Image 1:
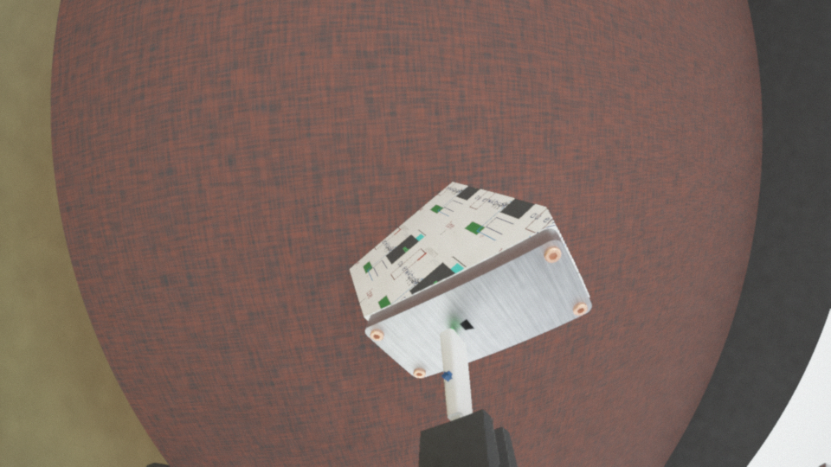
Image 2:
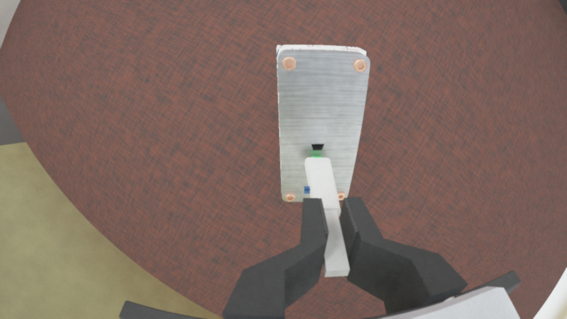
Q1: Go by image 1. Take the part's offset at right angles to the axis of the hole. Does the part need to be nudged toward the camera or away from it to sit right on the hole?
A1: Toward it

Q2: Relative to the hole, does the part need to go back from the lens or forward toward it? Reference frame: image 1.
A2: Forward toward the lens, 4 mm.

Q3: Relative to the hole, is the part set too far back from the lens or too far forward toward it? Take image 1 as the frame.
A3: Too far back from the lens, 4 mm.

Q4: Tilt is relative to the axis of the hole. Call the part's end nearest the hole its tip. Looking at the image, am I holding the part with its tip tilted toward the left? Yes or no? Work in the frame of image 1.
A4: Yes

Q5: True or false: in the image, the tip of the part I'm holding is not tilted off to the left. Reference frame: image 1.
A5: False

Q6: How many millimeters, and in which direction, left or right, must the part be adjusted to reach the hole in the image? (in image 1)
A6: 6 mm, right

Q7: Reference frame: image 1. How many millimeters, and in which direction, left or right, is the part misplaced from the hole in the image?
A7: 6 mm, left

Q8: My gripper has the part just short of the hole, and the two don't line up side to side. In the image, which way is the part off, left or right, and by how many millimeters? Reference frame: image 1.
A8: Left, 6 mm

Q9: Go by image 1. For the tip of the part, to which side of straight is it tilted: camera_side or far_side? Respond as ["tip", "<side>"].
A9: ["tip", "far_side"]

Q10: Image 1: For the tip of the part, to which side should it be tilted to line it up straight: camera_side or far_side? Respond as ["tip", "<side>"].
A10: ["tip", "camera_side"]
